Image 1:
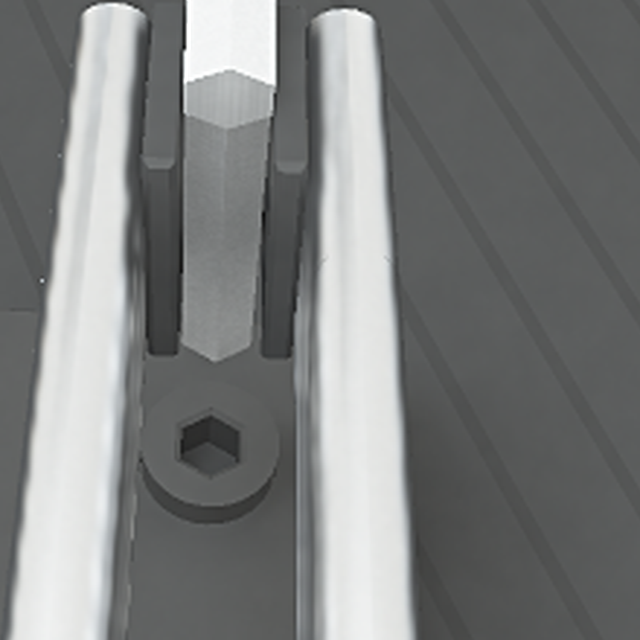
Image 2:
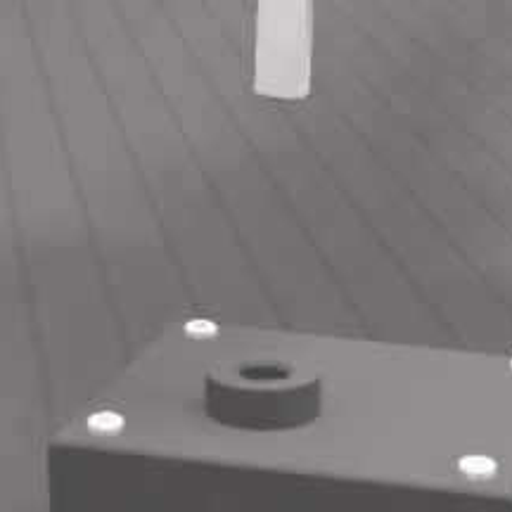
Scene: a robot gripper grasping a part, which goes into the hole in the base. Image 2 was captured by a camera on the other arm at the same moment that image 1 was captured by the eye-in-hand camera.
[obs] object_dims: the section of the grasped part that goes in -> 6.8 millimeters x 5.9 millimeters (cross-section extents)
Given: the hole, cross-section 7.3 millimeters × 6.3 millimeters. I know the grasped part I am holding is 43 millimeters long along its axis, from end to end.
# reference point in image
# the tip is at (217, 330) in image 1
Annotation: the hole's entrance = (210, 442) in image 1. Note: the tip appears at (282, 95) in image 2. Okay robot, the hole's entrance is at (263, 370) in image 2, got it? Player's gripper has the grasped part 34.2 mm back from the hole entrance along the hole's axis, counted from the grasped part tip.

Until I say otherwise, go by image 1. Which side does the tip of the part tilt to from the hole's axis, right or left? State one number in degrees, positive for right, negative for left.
2

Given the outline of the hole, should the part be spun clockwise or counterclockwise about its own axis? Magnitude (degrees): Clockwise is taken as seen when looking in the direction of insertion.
0 degrees

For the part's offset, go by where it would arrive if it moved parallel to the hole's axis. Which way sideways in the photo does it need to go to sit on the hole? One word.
right

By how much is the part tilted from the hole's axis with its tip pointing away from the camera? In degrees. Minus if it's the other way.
0

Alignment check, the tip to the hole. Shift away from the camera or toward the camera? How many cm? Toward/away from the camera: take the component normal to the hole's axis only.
0.40 cm away

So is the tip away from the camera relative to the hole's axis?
no

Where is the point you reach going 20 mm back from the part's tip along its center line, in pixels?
(222, 210)

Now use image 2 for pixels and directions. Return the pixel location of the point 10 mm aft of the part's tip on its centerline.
(285, 11)

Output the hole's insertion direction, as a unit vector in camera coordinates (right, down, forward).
[-0.06, 0.90, 0.42]

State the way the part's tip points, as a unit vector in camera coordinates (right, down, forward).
[-0.09, 0.90, 0.43]

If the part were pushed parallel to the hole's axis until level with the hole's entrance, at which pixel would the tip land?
(279, 361)

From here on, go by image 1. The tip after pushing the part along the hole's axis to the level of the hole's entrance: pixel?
(199, 476)

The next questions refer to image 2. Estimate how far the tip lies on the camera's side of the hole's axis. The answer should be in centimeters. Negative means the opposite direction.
-0.36

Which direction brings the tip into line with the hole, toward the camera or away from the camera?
toward
